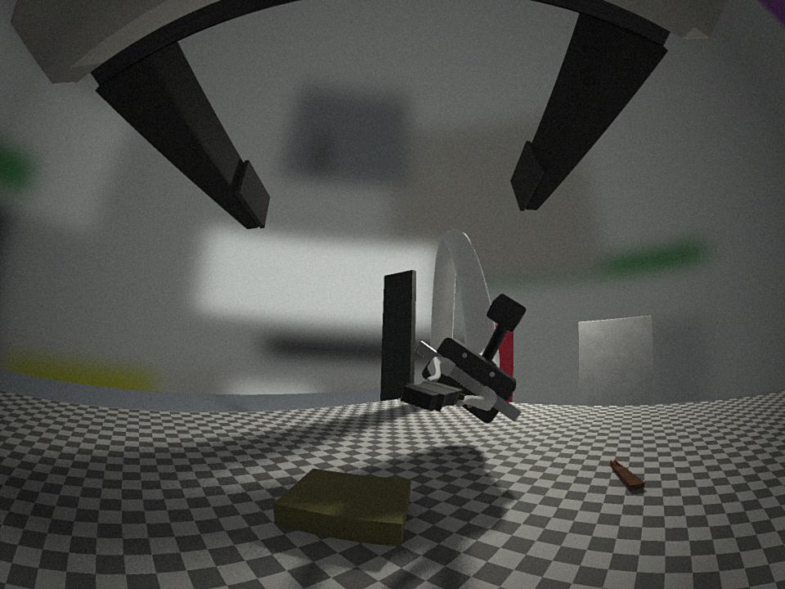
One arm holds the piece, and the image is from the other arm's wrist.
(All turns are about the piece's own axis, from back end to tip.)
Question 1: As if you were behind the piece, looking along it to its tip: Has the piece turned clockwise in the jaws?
yes

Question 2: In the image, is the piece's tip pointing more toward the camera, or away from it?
toward

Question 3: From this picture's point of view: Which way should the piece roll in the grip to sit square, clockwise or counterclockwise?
clockwise

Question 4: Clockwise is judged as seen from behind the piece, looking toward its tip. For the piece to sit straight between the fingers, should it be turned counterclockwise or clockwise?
counterclockwise

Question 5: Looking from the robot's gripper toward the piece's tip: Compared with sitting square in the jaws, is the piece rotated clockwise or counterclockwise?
clockwise
